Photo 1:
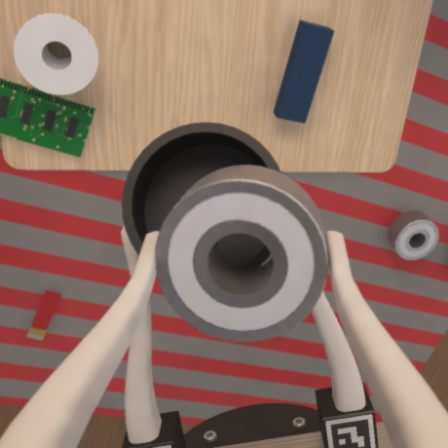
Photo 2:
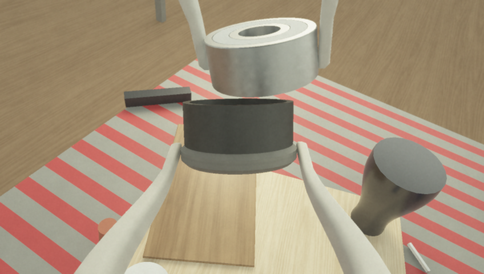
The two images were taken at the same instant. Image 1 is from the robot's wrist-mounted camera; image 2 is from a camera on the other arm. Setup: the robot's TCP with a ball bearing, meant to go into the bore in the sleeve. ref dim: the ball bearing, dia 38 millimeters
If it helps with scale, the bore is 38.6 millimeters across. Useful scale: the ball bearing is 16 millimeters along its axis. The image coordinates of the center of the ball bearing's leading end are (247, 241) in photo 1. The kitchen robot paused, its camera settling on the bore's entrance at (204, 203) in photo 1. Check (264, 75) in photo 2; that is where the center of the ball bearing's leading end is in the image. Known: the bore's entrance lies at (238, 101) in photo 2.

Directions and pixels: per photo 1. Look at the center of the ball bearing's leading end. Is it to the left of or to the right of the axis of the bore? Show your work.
Leading end at (247, 241), bore at (204, 203)
Gap along the axis ≈ 9.9 mm
Pushed straight in, it lands at (248, 242)
Its miss has a component of 44.1 px to the right
Scale that way ≈ 3.81 px/mm
Offset = 44.1 / 3.81 = 11.6 mm
Final answer: Right
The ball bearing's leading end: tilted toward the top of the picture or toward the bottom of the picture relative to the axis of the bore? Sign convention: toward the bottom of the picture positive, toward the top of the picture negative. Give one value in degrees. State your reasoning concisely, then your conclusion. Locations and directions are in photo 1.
Leading end at (247, 241)
10 mm back along its center line: (242, 255)
If it were straight, that would be at (245, 239)
The difference has a component of 15.9 px toward the bottom of the picture
At about 4.42 px/mm, that's 15.9 / 4.42 = 3.6 mm
Its back end leans asin(3.6 / 10) = 21° that way, so its leading end points toward the top of the picture
Final answer: -21
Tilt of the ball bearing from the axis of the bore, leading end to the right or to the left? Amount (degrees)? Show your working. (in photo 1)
Leading end at (247, 241)
10 mm back along its center line: (242, 255)
If it were straight, that would be at (245, 239)
The difference has a component of 2.9 px to the left
At about 4.41 px/mm, that's 2.9 / 4.41 = 0.7 mm
Its back end leans asin(0.7 / 10) = 4° that way, so its leading end points to the right
Final answer: Right, 4°
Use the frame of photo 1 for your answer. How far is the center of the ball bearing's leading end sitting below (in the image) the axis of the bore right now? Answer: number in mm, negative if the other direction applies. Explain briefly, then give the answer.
Leading end at (247, 241), bore at (204, 203)
Gap along the axis ≈ 9.9 mm
Pushed straight in, it lands at (248, 242)
Its miss has a component of 39.4 px toward the bottom of the picture
Scale that way ≈ 3.8 px/mm
Offset = 39.4 / 3.8 = 10.4 mm
Final answer: 10.4
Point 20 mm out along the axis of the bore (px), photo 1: (195, 194)
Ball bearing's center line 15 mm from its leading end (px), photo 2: (259, 33)
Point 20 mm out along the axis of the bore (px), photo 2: (237, 49)
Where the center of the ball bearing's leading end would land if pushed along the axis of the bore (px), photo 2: (264, 103)
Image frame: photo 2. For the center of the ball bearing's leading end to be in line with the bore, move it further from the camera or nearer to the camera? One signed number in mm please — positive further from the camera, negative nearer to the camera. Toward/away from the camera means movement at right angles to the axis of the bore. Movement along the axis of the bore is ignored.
12.0
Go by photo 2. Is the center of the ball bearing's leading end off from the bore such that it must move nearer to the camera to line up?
No
